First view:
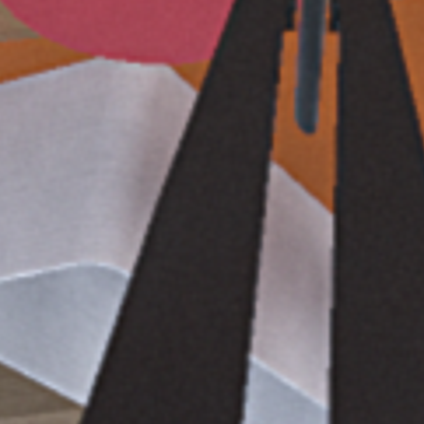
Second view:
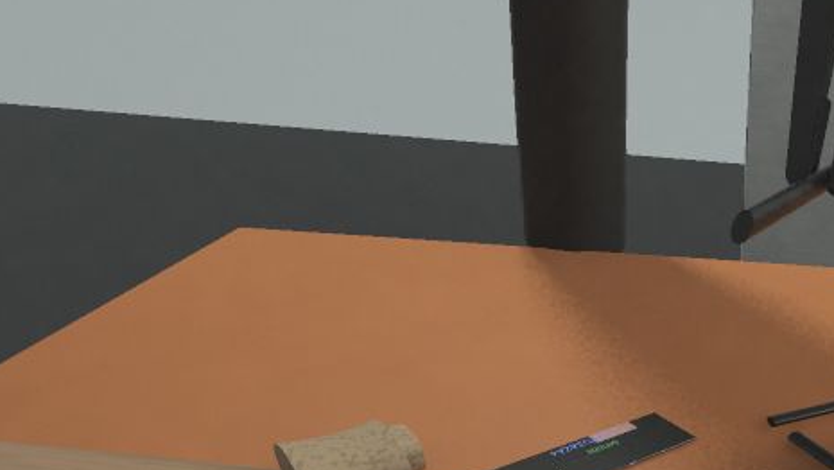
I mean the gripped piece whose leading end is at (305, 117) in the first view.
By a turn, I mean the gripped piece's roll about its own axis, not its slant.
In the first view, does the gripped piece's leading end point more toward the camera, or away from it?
away
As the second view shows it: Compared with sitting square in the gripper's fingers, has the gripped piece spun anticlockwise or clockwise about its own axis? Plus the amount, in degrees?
20° clockwise
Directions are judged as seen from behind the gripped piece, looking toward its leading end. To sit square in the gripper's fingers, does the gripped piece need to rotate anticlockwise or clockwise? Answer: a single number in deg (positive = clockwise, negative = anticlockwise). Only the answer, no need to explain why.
20
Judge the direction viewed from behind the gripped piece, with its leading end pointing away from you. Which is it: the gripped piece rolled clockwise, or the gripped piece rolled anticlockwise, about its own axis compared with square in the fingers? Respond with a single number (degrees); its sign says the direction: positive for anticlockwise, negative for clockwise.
20
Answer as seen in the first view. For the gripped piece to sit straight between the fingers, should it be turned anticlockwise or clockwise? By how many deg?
20° clockwise
